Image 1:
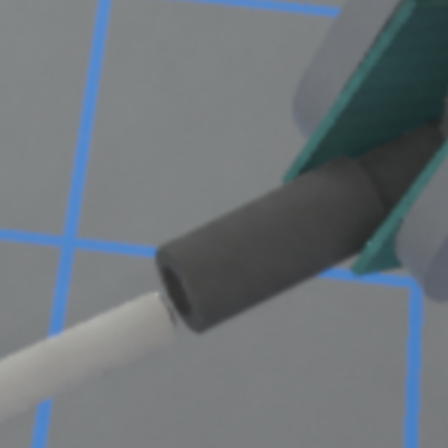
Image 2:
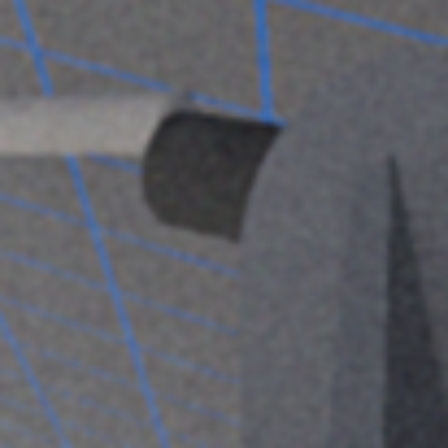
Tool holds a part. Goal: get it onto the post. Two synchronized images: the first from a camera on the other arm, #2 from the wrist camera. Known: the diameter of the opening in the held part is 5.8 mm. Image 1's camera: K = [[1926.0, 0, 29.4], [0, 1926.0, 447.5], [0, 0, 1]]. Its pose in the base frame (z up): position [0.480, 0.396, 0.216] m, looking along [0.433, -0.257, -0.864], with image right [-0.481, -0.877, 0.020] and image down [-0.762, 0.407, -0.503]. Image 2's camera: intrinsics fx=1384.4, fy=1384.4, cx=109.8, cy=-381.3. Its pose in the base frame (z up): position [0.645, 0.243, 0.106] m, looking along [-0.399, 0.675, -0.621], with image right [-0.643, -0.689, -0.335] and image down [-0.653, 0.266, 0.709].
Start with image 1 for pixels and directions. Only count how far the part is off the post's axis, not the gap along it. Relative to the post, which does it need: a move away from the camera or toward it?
away

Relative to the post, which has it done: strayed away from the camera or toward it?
toward

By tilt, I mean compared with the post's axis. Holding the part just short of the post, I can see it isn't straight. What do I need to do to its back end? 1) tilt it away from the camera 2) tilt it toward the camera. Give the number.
1

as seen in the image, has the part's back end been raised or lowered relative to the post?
it's been raised.

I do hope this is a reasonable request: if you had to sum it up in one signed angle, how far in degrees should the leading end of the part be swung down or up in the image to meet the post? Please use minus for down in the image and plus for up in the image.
+2°
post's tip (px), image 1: (165, 315)
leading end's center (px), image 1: (177, 291)
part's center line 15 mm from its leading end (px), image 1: (312, 224)
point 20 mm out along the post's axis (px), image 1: (336, 238)
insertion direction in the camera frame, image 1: [-0.88, 0.41, -0.26]
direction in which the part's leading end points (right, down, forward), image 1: [-0.88, 0.45, -0.13]
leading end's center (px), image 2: (179, 167)
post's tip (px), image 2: (185, 120)
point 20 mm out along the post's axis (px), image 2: (374, 115)
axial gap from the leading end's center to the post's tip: 0.7 mm
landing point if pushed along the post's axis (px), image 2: (173, 167)
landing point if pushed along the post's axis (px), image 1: (170, 294)
